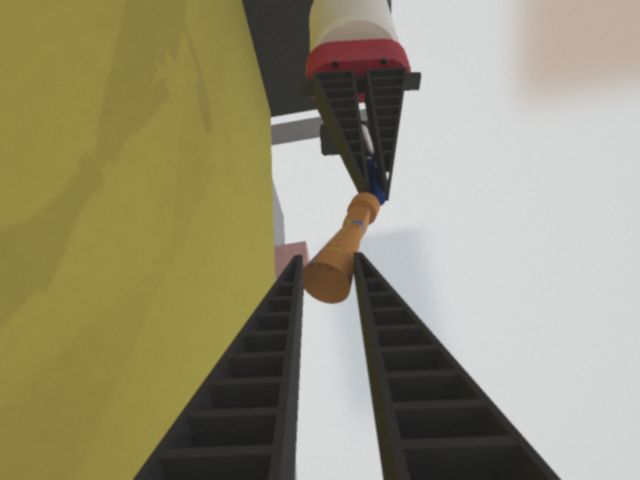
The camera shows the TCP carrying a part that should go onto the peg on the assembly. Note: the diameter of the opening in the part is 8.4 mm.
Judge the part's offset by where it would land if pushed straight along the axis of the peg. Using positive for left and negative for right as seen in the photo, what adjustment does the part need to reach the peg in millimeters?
-7.1 mm
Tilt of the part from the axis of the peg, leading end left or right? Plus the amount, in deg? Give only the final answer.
Right, 20°
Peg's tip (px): [378, 200]
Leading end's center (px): [365, 205]
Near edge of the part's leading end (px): [362, 192]
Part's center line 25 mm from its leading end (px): [352, 230]
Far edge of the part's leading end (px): [368, 217]
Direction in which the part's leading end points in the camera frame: [0.34, -0.55, 0.76]
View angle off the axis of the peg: 30°
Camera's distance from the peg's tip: 22.1 cm
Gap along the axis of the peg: 3.8 mm
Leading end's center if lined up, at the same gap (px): [379, 203]
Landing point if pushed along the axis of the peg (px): [364, 201]
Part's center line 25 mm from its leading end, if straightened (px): [371, 230]
